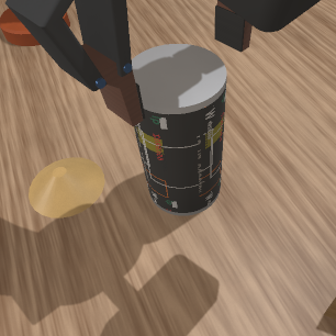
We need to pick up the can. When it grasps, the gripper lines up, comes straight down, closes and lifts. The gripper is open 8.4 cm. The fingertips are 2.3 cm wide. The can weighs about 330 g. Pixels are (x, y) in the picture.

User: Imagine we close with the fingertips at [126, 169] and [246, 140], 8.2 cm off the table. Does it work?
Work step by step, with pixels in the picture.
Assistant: Way in: clear.
The fingers overlap it by 4.0 cm from their tips.
They meet a corner or a slope.
That's too steep for friction to hold.
Answer: No
